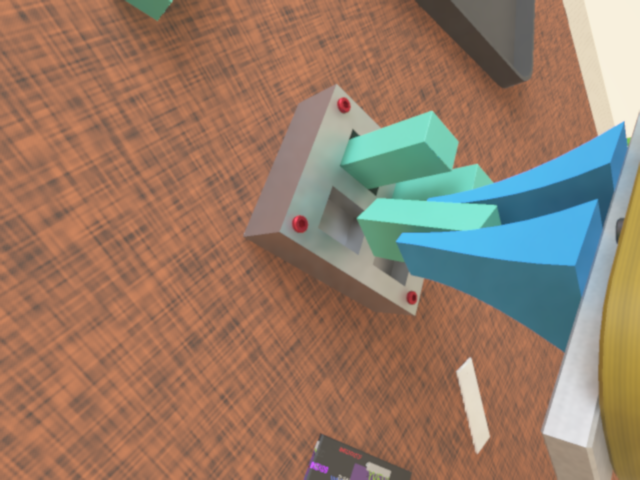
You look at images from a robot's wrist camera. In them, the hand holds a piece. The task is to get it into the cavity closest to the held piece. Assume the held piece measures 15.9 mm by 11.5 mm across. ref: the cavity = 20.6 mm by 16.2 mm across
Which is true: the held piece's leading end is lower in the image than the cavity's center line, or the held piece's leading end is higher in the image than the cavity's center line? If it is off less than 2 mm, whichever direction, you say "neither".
lower
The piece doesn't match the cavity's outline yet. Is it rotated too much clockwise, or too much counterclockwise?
It's rotated too much clockwise.
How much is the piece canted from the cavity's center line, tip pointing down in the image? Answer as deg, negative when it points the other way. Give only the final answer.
-10.6
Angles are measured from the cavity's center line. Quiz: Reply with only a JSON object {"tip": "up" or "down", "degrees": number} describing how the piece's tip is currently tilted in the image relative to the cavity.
{"tip": "up", "degrees": 10.6}
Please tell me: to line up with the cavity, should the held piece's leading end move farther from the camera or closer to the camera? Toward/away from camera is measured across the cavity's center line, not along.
closer
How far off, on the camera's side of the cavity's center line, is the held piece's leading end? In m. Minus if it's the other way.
-0.0047
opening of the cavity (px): (345, 221)
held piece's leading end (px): (375, 227)
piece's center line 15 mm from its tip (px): (411, 232)
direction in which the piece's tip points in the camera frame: [-0.66, -0.12, 0.75]
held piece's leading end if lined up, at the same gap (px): (364, 218)
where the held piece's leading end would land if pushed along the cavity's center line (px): (356, 229)
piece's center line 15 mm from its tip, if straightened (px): (411, 223)
